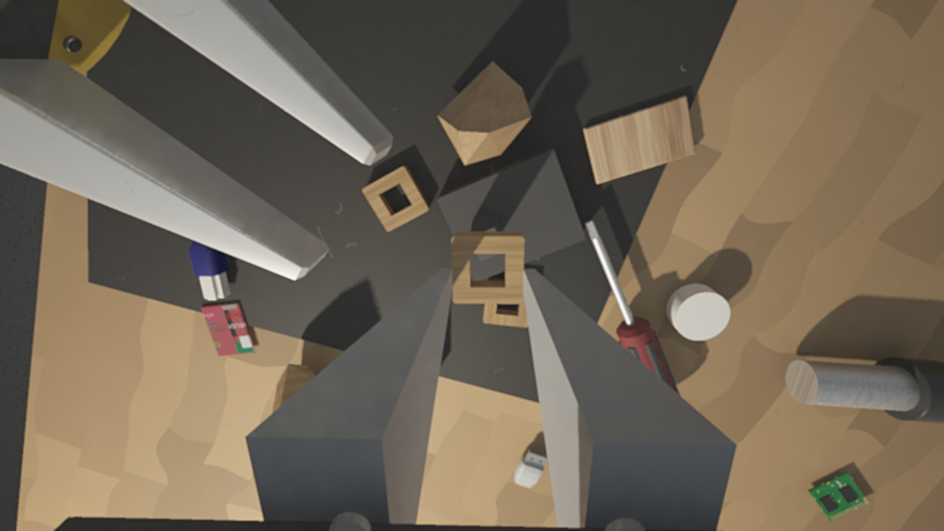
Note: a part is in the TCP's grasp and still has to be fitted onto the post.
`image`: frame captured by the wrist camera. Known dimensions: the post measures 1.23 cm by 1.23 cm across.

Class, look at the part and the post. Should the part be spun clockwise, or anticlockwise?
anticlockwise
